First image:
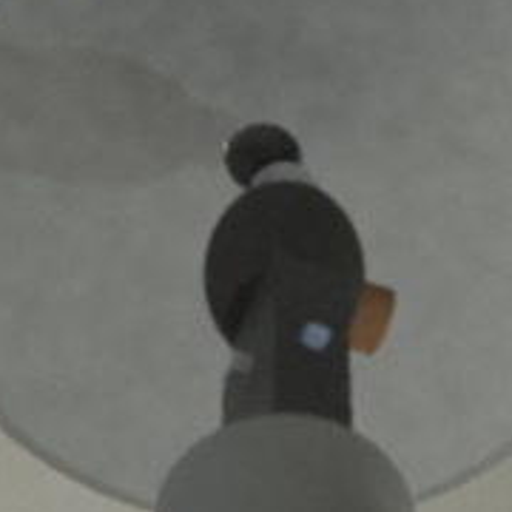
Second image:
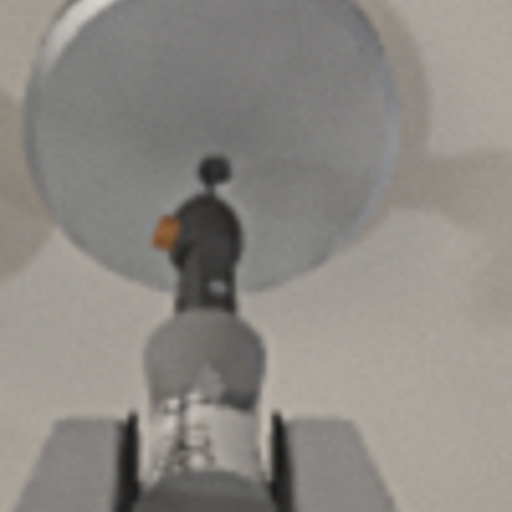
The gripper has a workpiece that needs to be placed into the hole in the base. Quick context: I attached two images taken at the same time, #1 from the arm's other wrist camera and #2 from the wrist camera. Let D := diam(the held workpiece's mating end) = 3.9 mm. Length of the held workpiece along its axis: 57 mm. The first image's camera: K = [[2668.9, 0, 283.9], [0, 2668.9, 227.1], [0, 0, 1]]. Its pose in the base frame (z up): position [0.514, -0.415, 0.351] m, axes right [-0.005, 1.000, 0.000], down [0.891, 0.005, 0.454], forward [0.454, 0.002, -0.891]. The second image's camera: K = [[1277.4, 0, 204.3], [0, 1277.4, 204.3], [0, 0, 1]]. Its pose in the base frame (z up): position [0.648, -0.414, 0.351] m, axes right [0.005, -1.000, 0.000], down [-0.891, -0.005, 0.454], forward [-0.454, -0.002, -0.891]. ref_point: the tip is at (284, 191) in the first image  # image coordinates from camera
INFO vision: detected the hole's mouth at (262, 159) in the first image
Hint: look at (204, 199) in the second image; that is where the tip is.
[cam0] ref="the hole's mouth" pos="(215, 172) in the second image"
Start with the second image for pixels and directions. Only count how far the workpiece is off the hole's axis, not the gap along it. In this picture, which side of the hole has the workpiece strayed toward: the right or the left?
It has strayed toward the left.
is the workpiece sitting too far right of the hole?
no
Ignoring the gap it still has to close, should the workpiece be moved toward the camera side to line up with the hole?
Yes
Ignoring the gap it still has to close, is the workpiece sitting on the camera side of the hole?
No
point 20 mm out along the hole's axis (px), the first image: (259, 326)
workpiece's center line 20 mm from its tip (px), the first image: (284, 370)
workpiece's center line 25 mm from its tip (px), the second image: (204, 311)
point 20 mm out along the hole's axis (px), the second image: (216, 252)
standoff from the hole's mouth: 5.8 mm
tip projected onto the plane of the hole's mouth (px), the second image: (204, 178)
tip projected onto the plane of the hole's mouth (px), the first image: (284, 147)
